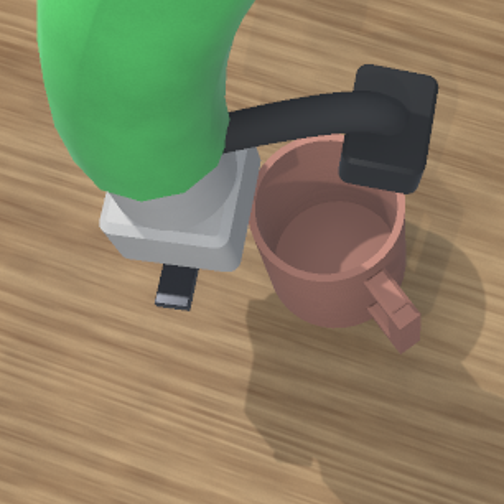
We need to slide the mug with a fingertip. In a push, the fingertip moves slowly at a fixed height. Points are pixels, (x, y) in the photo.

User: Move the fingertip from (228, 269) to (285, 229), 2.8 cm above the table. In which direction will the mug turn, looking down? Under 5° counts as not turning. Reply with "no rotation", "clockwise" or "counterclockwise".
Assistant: clockwise
